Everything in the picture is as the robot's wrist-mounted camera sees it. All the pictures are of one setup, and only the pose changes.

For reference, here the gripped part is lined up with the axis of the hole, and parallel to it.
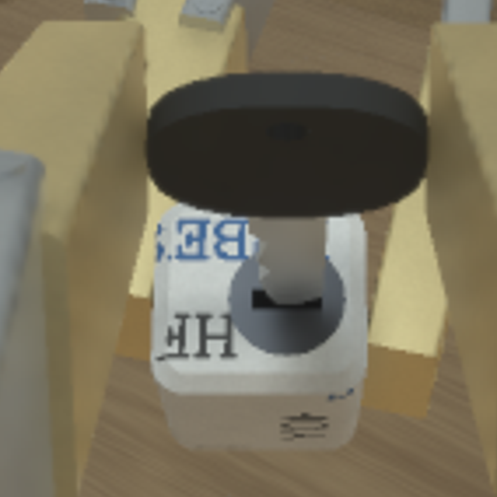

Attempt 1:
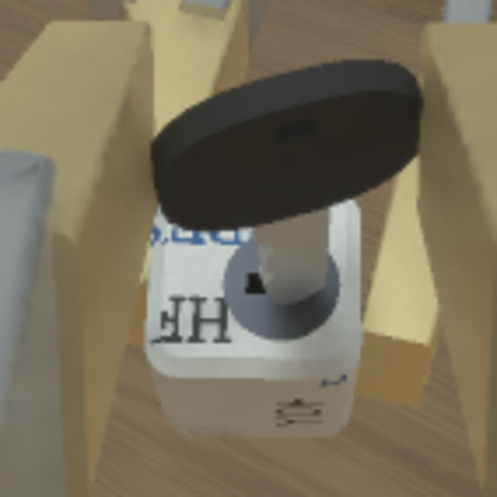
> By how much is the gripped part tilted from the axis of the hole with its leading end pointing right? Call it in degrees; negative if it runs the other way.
0
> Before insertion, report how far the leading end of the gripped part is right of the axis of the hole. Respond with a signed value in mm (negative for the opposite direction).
1
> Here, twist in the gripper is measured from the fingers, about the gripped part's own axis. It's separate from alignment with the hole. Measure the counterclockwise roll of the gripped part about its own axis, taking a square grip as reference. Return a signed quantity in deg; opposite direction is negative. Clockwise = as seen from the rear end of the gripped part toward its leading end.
16
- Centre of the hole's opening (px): (281, 284)
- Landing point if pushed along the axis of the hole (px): (288, 297)
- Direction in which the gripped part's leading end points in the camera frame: [-0.01, 0.42, 0.91]

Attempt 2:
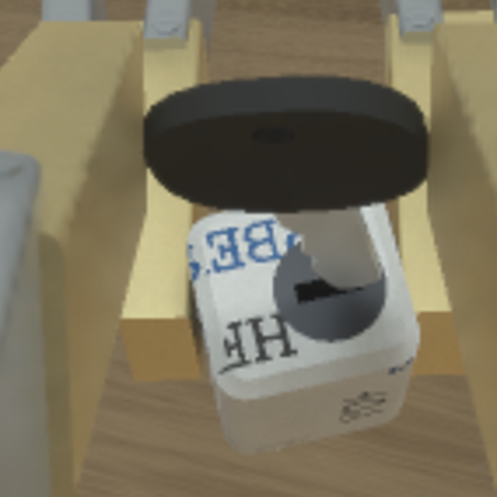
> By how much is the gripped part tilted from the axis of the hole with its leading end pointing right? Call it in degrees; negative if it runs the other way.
10
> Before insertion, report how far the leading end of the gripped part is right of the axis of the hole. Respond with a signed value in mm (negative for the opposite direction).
2
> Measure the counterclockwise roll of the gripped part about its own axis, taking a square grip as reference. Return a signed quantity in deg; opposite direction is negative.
0
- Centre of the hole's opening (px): (329, 286)
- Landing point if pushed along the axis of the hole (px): (346, 294)
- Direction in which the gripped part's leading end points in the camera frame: [0.17, 0.38, 0.91]

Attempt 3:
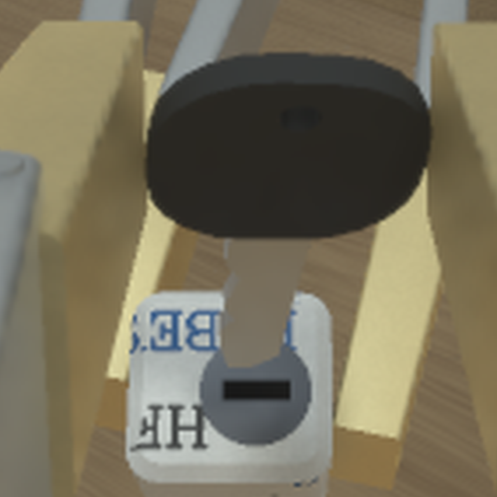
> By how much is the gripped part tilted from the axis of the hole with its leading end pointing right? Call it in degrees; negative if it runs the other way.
-8
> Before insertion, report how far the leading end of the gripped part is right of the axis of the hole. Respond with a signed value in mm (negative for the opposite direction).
-2
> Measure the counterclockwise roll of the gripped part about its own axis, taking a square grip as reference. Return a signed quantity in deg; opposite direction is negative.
4
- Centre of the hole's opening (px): (255, 390)
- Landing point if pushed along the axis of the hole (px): (242, 391)
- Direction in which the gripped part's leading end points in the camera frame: [-0.14, 0.58, 0.80]

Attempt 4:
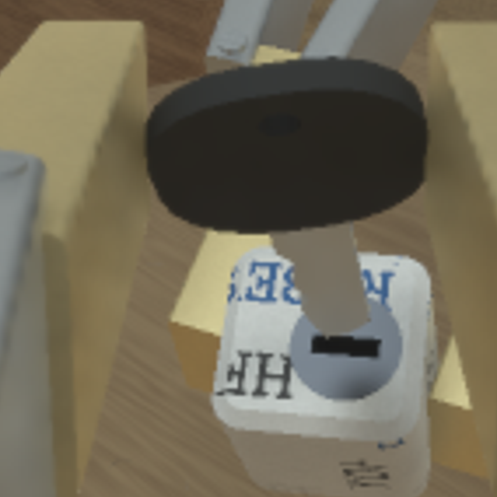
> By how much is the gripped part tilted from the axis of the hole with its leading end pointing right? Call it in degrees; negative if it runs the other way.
0
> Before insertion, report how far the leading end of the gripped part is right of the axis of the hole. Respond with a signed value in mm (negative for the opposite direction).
-1
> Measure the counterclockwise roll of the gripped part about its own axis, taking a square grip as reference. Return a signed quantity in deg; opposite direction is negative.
5
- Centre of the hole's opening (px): (345, 346)
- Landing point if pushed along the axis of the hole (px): (344, 356)
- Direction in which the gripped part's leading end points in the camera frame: [0.13, 0.50, 0.86]

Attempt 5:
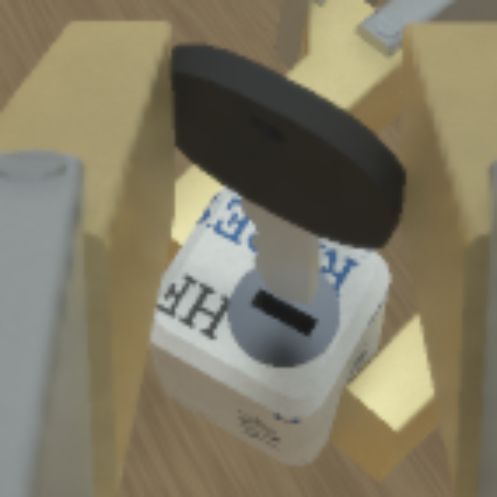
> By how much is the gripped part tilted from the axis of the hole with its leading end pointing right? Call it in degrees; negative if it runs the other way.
0
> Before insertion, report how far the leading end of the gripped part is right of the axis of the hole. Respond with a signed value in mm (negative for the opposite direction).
0
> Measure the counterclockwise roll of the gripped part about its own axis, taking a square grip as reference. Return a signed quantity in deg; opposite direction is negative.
-30
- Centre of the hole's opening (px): (284, 312)
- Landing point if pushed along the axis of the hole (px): (284, 312)
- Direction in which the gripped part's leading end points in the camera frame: [0.00, 0.41, 0.91]

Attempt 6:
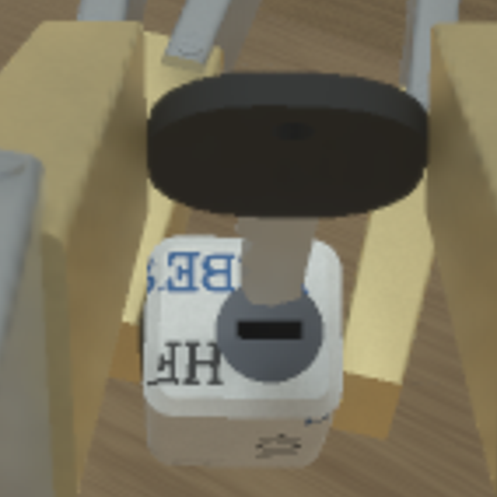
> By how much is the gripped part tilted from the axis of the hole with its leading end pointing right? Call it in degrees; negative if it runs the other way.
0
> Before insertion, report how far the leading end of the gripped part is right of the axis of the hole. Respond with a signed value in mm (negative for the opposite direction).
-2
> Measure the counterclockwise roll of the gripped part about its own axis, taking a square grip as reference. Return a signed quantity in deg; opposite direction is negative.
0
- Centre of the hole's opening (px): (269, 329)
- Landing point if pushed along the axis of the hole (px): (256, 338)
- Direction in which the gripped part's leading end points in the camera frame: [-0.07, 0.43, 0.90]

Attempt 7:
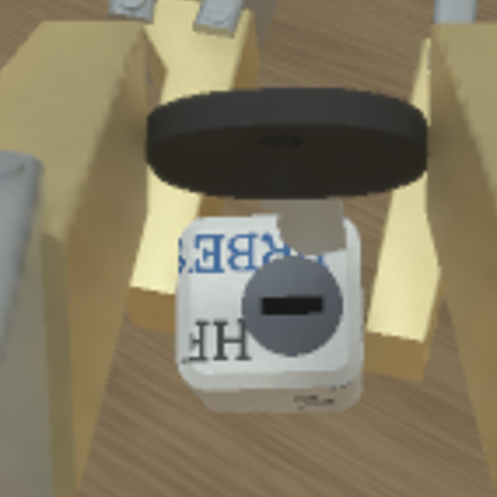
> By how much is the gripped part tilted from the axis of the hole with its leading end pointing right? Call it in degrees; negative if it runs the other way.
1
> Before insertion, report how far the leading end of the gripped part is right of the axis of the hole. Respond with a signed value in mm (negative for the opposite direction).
4
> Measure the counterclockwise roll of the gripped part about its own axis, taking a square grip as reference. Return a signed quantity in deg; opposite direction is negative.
0
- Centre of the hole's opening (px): (292, 305)
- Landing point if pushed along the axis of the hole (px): (318, 290)
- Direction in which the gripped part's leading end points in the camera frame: [0.06, 0.29, 0.95]
